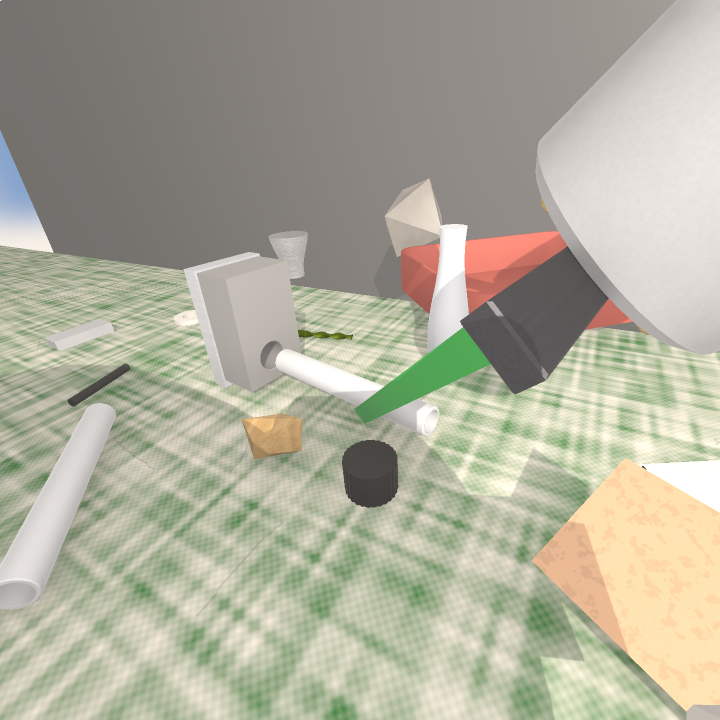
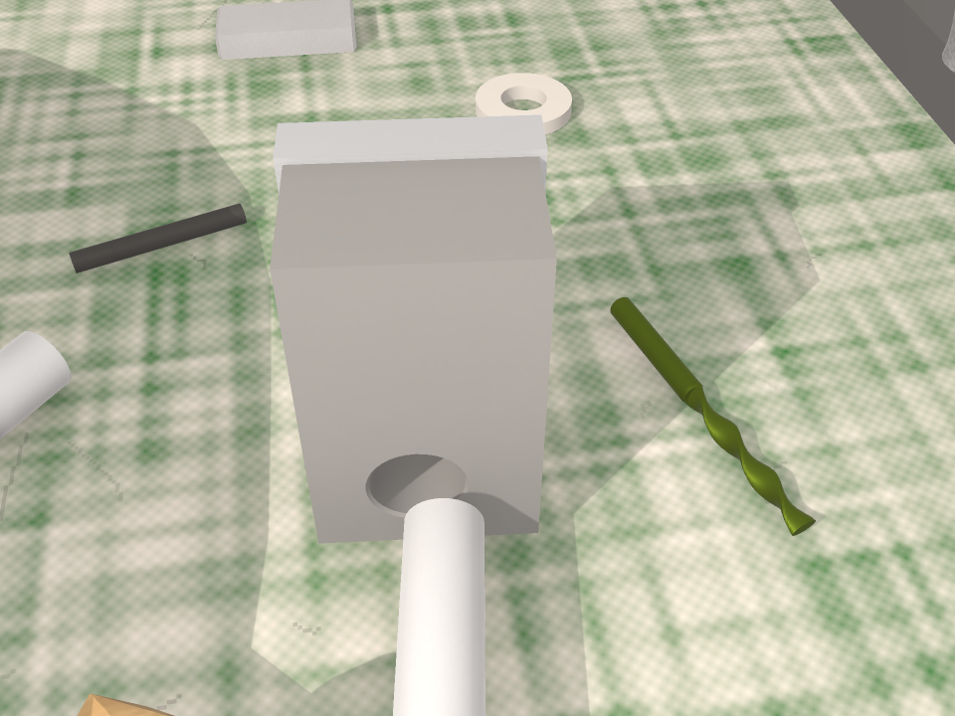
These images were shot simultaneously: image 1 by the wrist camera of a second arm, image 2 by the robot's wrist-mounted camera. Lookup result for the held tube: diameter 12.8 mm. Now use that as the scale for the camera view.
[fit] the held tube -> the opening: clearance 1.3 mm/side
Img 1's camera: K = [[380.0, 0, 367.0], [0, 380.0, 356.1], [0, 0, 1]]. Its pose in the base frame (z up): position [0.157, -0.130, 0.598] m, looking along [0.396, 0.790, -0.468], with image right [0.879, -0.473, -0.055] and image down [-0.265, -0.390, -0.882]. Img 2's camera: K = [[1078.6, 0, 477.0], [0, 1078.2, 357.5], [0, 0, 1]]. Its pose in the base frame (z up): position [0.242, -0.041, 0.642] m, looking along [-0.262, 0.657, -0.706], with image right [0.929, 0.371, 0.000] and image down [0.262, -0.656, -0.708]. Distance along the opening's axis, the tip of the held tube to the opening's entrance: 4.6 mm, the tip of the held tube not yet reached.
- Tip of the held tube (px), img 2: [444, 522]
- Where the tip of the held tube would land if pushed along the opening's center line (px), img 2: [443, 499]
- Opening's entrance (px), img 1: [272, 355]
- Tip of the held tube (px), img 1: [285, 360]
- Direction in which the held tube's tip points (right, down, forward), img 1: [-0.77, -0.26, 0.59]
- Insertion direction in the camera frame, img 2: [-0.06, -0.71, 0.71]
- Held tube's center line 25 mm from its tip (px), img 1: [316, 373]
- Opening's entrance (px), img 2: [417, 487]
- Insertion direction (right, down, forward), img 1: [-0.80, -0.24, 0.55]
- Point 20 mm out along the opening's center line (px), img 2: [419, 594]
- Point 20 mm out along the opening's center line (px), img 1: [298, 364]
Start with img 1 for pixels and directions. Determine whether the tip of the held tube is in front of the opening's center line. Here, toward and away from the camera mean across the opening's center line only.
No
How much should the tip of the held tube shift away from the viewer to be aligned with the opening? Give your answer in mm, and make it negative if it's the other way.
-5.4
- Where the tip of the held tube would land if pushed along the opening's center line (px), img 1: [279, 358]
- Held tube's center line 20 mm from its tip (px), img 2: [441, 633]
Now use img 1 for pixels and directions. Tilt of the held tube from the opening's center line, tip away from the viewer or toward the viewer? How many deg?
3° away
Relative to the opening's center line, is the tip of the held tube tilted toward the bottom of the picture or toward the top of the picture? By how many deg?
2° up
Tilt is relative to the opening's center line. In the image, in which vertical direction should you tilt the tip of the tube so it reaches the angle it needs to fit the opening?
Down
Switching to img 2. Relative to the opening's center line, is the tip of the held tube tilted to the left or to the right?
Right
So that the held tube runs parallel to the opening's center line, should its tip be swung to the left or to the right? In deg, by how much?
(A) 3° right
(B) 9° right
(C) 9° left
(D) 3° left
D
